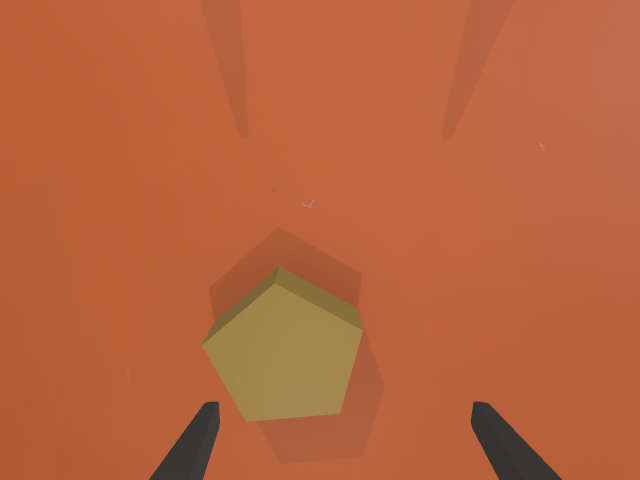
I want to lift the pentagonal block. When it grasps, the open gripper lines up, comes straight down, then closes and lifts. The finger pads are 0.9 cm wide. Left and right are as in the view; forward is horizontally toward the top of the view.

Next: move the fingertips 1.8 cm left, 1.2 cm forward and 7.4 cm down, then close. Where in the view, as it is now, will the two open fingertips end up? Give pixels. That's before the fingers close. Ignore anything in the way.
[217, 278] and [373, 279]

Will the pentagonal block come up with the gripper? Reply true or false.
false

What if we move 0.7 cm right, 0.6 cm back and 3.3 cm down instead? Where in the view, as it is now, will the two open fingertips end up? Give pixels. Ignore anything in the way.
[260, 363] and [454, 364]

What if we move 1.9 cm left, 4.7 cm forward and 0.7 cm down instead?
[143, 246] and [411, 249]

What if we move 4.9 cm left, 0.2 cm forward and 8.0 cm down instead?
[158, 294] and [308, 295]

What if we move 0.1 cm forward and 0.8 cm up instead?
[212, 428] and [483, 428]

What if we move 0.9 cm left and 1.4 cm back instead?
[192, 450] and [437, 450]

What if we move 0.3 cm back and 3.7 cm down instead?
[243, 350] and [432, 351]

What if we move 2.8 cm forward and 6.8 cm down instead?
[252, 248] and [417, 250]
